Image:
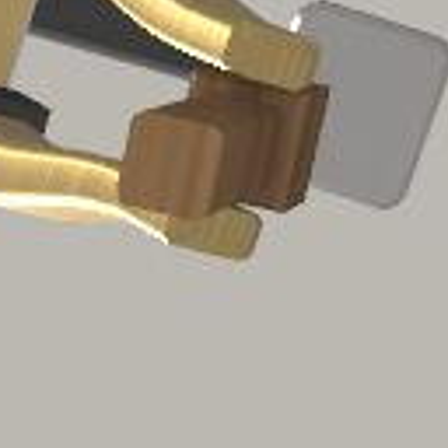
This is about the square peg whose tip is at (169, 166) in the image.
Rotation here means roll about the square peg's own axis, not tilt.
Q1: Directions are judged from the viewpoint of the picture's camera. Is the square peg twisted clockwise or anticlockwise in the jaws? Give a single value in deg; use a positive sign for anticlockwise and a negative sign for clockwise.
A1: 6
